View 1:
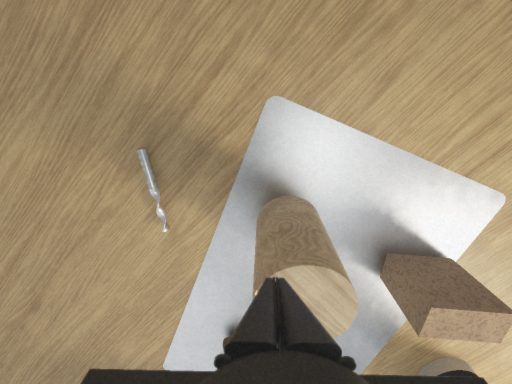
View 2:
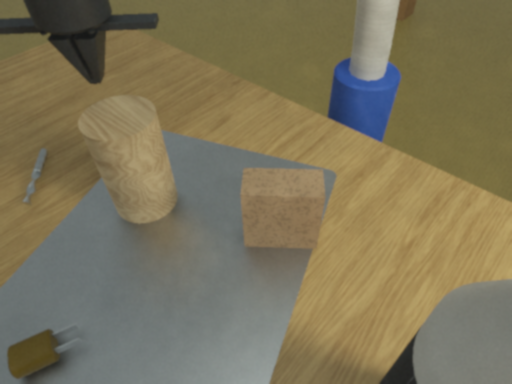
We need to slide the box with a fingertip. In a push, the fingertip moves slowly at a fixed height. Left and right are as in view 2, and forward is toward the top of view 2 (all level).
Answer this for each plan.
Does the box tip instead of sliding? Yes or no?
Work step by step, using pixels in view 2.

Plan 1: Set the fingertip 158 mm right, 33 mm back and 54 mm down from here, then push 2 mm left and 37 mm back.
Center of mass: (281, 209)
Path: (282, 151) to (282, 180)
The push is 66 mm up, and the edge of the base is 16 mm past the center of mass.
Tipping takes table friction over about 0.2, and most tables have more.
Answer: Yes
